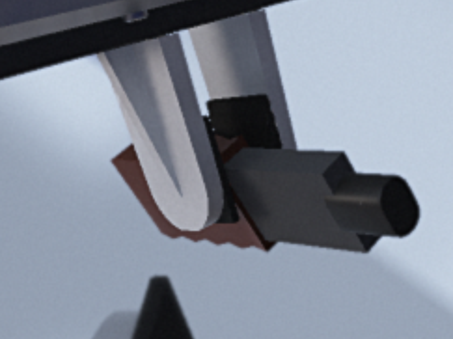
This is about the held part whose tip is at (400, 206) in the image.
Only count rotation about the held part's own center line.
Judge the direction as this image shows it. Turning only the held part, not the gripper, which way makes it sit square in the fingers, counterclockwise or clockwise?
clockwise
